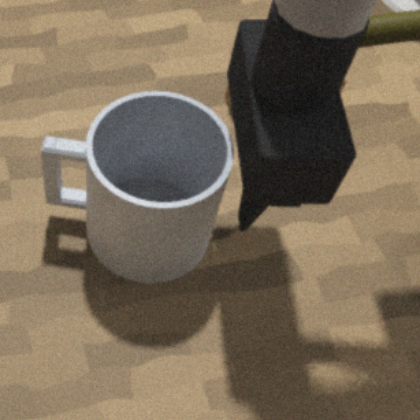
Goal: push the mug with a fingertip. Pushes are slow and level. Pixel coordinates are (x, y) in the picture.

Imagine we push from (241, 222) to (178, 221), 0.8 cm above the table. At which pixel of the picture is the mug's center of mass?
(143, 195)

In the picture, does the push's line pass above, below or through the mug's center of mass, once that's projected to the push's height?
Through it

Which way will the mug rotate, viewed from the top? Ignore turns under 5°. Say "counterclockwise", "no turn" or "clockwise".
no turn
